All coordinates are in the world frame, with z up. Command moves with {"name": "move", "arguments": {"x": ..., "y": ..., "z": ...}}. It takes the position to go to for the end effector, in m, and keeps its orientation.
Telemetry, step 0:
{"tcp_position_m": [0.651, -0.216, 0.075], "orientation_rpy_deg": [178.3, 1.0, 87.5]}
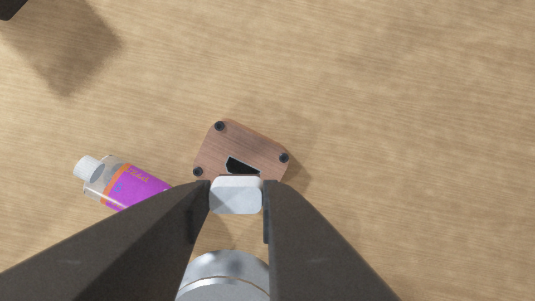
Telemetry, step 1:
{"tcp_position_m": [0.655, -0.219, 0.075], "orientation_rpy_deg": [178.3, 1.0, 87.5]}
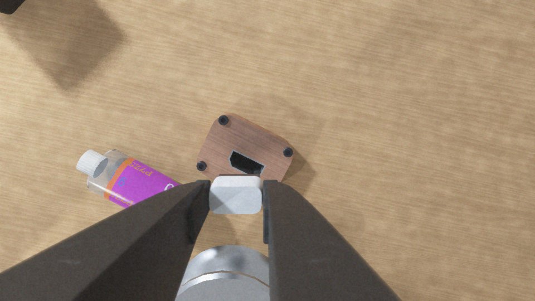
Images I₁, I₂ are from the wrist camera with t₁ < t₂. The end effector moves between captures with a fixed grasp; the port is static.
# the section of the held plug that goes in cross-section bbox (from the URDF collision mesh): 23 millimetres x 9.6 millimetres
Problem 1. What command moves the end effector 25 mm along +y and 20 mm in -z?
{"name": "move", "arguments": {"x": 0.655, "y": -0.194, "z": 0.055}}
